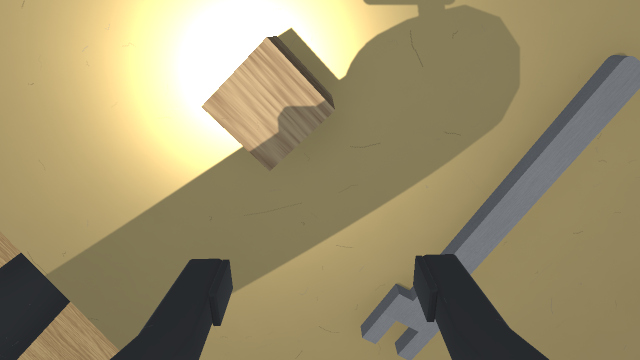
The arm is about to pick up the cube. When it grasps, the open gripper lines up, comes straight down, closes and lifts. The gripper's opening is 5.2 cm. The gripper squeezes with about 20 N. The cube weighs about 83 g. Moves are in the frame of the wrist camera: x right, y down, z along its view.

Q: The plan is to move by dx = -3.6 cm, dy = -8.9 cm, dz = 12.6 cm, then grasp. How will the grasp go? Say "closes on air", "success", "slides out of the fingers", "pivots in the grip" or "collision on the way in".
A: collision on the way in

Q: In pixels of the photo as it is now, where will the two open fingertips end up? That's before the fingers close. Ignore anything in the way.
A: [221, 80] and [305, 78]

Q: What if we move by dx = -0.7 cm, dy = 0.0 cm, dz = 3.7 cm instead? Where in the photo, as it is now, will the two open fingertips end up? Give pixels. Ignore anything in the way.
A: [235, 248] and [370, 246]

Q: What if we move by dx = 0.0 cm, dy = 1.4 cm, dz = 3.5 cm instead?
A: [253, 287] and [390, 285]
